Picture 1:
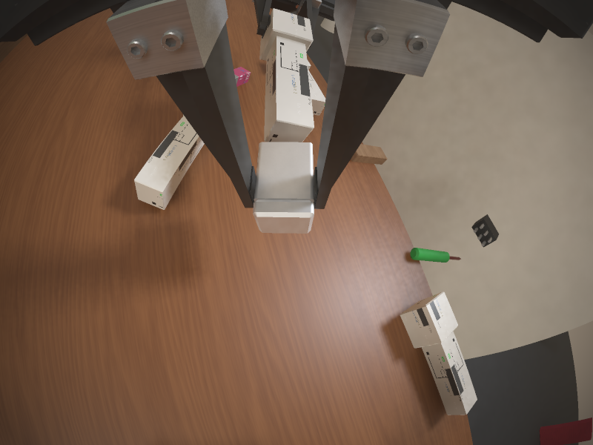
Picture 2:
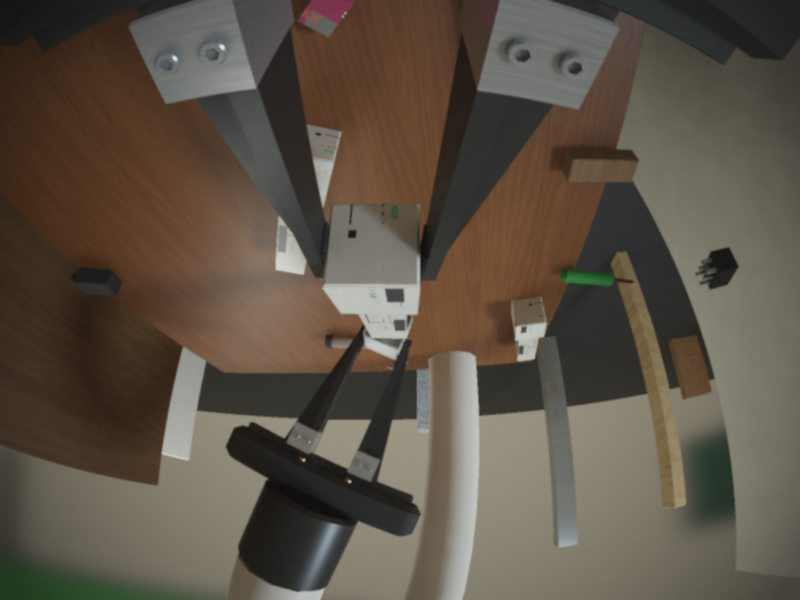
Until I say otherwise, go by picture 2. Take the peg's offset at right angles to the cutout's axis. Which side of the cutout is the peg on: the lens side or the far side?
the lens side

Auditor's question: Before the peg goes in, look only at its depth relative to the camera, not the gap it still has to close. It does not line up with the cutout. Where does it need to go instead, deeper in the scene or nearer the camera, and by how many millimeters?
Deeper in the scene, 1.4 mm

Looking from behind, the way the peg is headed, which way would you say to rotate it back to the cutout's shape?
Clockwise.

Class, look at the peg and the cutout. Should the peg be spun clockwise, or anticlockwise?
clockwise

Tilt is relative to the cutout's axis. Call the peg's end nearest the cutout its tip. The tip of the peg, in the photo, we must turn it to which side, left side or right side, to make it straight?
left

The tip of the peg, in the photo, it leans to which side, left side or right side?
right

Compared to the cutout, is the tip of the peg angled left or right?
Right.

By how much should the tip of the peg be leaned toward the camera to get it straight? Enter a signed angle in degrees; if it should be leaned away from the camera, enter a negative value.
3°

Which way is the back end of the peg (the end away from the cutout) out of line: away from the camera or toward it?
Toward it
